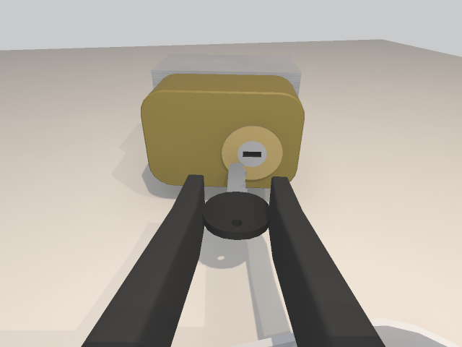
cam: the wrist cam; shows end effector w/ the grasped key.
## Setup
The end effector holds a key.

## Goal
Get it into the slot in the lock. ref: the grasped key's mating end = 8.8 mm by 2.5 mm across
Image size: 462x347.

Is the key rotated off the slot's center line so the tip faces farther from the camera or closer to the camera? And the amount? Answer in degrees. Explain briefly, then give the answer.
Tip at [237, 164]
50 mm back along its center line: [236, 227]
If it were straight, that would be at [234, 232]
The difference has a component of 5.2 px closer to the camera
At about 2.02 px/mm, that's 5.2 / 2.02 = 2.6 mm
Its back end leans asin(2.6 / 50) = 3° that way, so its tip points farther from the camera
So: Farther, 3°

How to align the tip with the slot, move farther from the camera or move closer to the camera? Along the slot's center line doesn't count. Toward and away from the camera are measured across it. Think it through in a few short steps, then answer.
Tip at [237, 164], slot at [252, 154]
Gap along the axis ≈ 0.2 mm
Pushed straight in, it lands at [237, 164]
Its miss has a component of 10.2 px farther from the camera
Scale that way ≈ 1.71 px/mm
Offset = 10.2 / 1.71 = 6.0 mm
So: Closer

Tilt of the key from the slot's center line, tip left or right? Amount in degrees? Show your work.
Tip at [237, 164]
50 mm back along its center line: [236, 227]
If it were straight, that would be at [234, 232]
The difference has a component of 2.2 px right
At about 2.7 px/mm, that's 2.2 / 2.7 = 0.8 mm
Its back end leans asin(0.8 / 50) = 1° that way, so its tip points left
So: Left, 1°

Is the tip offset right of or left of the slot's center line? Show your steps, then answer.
Tip at [237, 164], slot at [252, 154]
Gap along the axis ≈ 0.2 mm
Pushed straight in, it lands at [237, 164]
Its miss has a component of 14.3 px left
Scale that way ≈ 1.96 px/mm
Offset = 14.3 / 1.96 = 7.3 mm
So: Left

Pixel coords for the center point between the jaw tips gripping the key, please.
[237, 200]

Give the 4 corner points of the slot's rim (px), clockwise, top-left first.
[242, 151], [261, 151], [261, 157], [242, 156]

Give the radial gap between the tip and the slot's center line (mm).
9.4 mm
